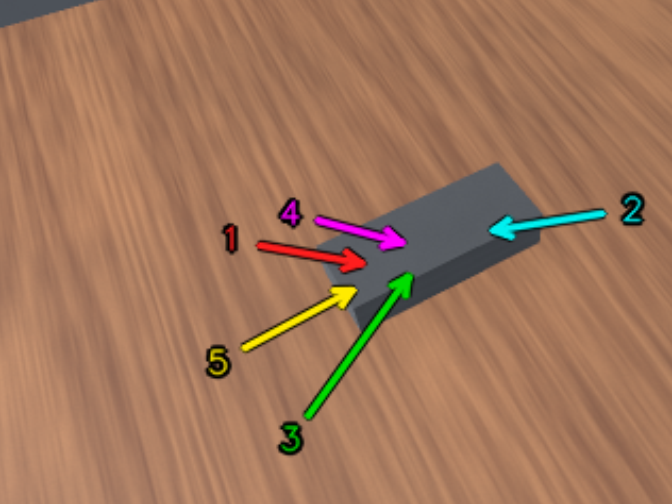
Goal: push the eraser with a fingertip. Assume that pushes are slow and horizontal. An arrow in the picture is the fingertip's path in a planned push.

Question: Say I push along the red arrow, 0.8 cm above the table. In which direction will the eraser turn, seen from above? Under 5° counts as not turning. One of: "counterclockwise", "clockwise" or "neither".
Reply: counterclockwise
